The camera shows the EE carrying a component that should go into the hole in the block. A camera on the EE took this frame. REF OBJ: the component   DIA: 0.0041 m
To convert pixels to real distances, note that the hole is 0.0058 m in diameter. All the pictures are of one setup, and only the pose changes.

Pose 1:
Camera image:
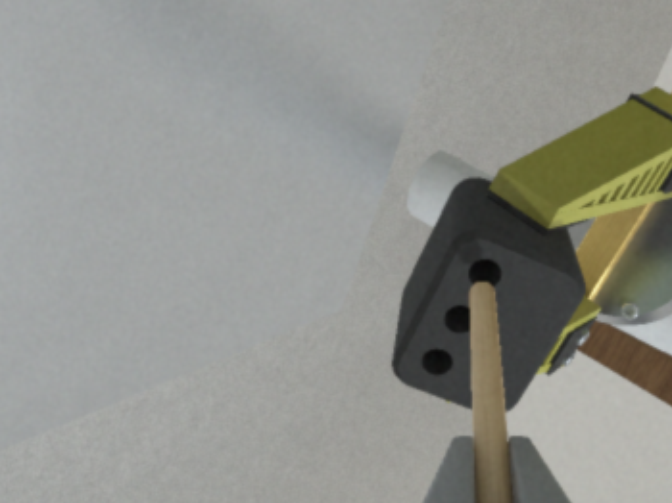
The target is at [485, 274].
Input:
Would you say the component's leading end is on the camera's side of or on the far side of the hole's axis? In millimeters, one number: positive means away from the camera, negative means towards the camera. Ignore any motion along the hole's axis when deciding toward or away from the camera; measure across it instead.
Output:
-0.3
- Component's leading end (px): [482, 292]
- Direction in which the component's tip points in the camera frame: [0.01, -0.44, 0.90]

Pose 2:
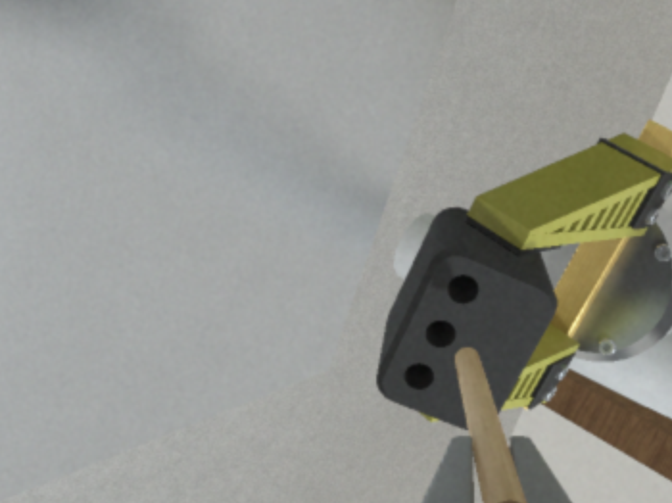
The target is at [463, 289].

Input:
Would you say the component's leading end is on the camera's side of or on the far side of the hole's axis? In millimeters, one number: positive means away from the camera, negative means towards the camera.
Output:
6.3
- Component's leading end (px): [467, 359]
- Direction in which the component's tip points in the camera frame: [-0.05, -0.12, 0.99]

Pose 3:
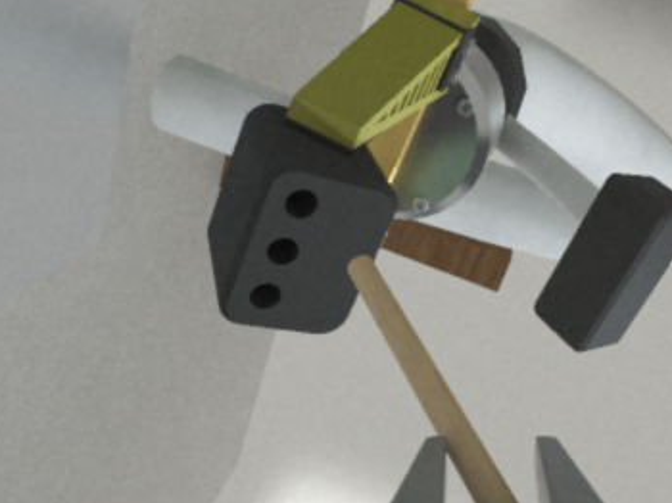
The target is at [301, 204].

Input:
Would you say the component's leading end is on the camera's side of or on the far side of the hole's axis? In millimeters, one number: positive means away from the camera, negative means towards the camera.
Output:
1.2
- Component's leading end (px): [360, 266]
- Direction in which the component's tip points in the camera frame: [-0.42, -0.56, 0.71]
